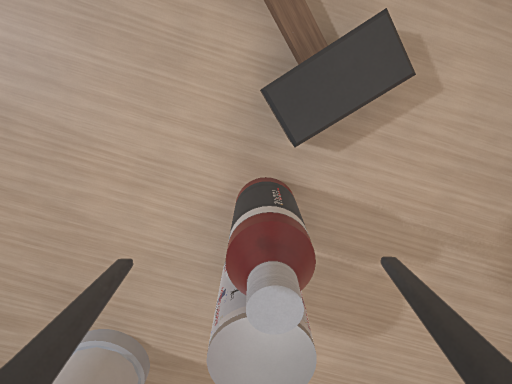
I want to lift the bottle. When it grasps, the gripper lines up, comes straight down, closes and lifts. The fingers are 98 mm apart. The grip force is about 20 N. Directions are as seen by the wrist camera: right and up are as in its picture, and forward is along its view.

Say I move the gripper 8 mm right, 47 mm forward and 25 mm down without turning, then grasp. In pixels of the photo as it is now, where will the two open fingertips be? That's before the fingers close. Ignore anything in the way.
(182, 288) and (361, 287)

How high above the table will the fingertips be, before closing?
130 mm

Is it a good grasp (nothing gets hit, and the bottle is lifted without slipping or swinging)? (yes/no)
yes

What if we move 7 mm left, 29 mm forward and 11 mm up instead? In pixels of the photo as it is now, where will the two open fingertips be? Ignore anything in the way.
(141, 226) and (342, 225)
